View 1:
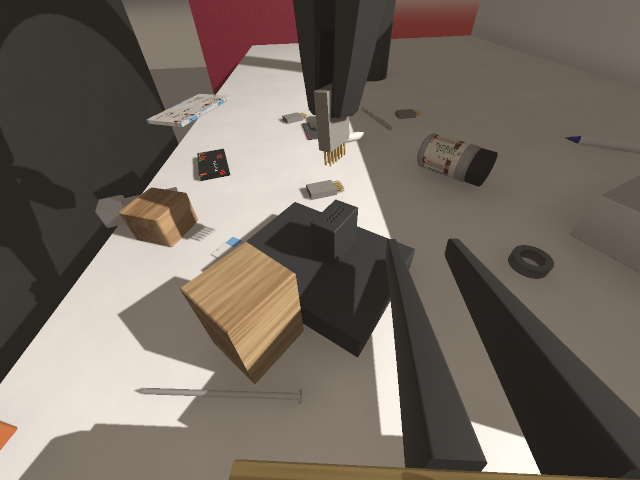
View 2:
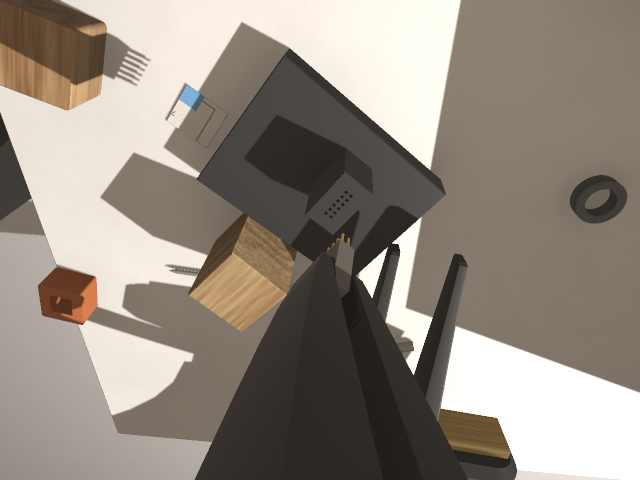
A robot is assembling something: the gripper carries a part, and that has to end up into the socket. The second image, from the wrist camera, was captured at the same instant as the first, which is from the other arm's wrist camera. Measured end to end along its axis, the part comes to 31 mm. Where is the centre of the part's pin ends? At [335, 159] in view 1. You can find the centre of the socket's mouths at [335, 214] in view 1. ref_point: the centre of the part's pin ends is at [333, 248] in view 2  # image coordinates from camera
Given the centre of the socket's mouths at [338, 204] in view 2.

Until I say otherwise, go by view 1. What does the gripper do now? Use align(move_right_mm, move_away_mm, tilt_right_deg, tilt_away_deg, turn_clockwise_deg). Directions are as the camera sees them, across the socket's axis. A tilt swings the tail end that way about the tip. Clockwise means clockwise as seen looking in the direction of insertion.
align(0.1, 0.1, 3, -2, 0)

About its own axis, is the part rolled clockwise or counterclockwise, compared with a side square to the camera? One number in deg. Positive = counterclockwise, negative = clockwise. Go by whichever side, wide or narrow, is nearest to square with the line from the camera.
-33
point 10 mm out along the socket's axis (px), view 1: [335, 199]
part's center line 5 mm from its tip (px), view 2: [332, 255]
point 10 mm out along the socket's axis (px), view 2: [337, 216]
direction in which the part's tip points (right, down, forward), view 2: [0.13, -0.51, 0.85]
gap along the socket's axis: 33 mm
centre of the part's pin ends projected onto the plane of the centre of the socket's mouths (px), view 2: [338, 205]
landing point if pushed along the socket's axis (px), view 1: [334, 214]

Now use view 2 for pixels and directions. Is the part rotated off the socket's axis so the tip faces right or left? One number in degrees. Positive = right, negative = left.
3

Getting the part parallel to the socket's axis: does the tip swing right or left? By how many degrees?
left, 3 degrees
